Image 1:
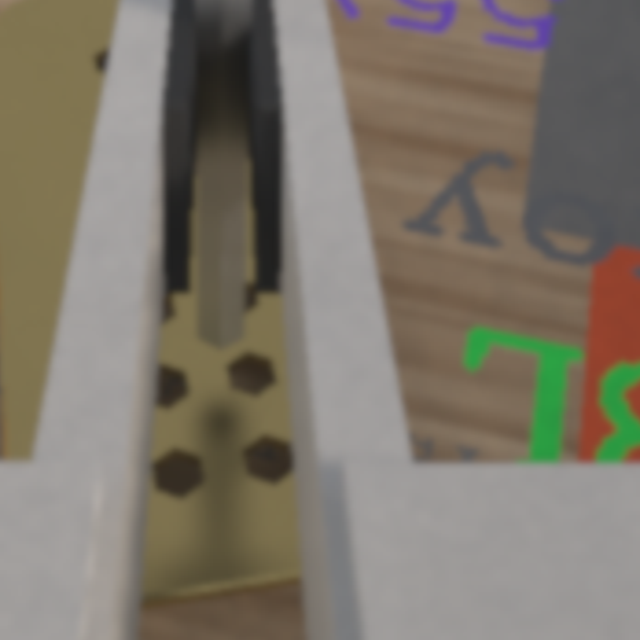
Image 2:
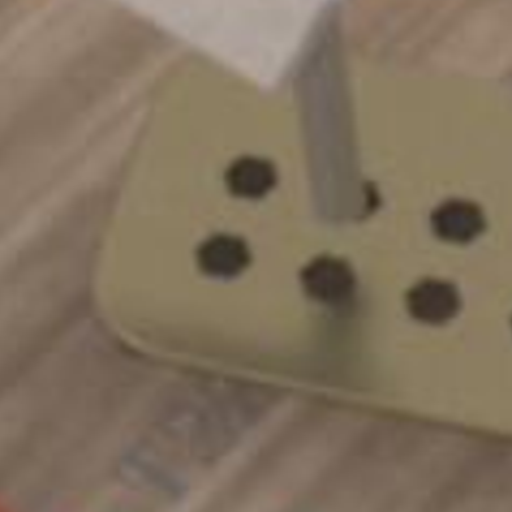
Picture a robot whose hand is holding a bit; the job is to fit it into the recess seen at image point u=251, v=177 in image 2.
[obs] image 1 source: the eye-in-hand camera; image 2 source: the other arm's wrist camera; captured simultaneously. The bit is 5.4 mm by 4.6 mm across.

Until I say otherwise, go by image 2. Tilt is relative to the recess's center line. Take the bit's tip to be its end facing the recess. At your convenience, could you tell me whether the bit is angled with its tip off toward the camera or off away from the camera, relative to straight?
Toward
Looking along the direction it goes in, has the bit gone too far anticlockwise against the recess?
No
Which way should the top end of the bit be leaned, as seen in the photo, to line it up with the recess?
Right
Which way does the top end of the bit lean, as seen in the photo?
Left
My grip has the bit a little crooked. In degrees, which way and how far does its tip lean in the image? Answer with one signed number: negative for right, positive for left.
-4°
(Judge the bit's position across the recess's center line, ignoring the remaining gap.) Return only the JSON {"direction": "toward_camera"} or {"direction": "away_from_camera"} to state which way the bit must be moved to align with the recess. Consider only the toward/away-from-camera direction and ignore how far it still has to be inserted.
{"direction": "away_from_camera"}
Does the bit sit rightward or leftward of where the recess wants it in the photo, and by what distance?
Rightward, 7.9 mm
